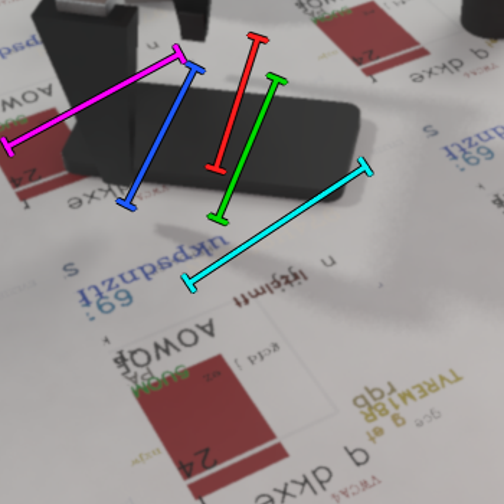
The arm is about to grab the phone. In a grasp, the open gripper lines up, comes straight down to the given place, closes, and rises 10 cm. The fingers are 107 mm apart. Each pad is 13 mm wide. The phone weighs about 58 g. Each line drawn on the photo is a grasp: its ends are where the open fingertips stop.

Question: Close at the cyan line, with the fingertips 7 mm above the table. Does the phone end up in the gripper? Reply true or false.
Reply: false
